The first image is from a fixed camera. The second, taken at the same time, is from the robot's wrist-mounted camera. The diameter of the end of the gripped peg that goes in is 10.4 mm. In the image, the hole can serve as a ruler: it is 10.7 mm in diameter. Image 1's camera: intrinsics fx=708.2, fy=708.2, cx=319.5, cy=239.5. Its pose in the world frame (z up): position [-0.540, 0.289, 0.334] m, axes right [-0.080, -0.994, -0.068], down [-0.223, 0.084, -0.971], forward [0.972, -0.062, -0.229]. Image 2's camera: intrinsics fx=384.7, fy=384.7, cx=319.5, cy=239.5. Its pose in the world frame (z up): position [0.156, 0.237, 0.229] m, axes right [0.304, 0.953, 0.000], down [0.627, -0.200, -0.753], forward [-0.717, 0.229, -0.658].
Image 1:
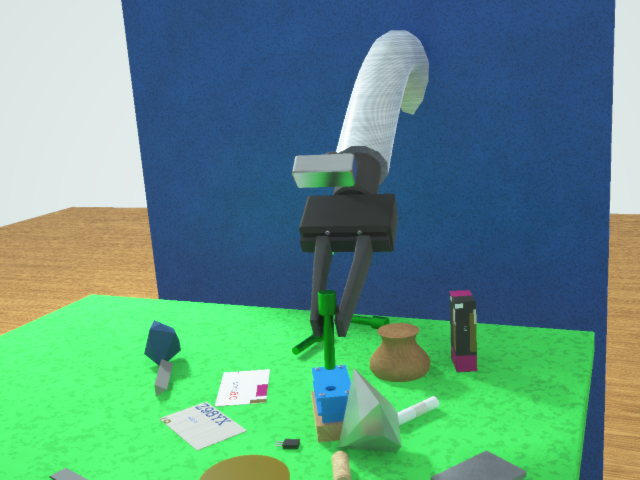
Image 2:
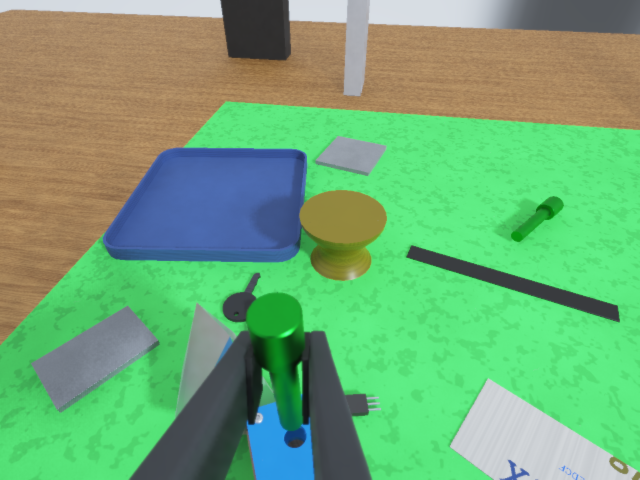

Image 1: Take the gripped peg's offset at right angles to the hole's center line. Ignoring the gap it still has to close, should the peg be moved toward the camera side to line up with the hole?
Yes

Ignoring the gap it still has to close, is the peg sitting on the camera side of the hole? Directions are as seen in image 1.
No

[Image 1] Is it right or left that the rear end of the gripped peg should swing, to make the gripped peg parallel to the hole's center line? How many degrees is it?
left, 1.5°

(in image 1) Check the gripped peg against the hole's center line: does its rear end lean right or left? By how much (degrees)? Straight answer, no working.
right, 1.5°

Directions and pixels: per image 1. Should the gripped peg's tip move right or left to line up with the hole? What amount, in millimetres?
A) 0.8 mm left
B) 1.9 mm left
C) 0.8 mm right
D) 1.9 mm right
A

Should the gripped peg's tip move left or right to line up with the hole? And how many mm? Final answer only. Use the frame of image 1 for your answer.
left, 0.8 mm

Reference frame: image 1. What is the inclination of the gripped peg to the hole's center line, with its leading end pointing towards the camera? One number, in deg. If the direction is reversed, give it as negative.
+1.2

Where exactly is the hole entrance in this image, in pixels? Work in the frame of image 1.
(330, 388)

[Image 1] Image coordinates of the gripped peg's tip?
(330, 367)

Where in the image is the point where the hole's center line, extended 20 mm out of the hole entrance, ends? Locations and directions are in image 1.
(329, 368)

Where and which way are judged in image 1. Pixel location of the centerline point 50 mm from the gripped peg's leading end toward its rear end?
(327, 317)

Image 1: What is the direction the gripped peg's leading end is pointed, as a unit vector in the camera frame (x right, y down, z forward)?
[0.04, 0.98, 0.21]

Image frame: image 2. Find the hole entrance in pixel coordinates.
(295, 435)

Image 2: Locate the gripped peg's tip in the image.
(291, 418)

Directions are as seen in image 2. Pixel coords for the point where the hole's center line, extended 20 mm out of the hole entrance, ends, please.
(293, 416)

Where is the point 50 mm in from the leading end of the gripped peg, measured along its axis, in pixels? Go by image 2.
(281, 356)

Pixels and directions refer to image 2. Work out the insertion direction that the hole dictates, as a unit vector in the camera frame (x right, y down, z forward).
[0.00, 0.75, 0.66]

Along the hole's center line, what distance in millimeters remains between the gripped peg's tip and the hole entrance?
20.4 mm

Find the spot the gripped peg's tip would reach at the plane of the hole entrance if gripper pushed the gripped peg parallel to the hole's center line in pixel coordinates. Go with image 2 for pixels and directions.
(293, 438)

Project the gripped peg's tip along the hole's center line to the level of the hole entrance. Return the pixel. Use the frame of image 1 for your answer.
(331, 387)
